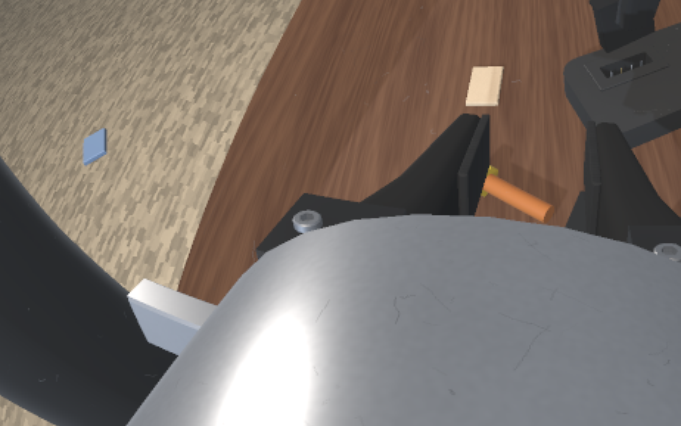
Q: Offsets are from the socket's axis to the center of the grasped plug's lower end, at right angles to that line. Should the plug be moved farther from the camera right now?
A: Yes
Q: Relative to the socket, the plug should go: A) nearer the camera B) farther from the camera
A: B
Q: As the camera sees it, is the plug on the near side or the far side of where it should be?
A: the near side
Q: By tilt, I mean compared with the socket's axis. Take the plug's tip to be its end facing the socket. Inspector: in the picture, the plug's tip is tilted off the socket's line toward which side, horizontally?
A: Right
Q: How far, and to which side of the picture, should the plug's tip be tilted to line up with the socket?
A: 7° to the left
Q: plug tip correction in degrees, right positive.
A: -7
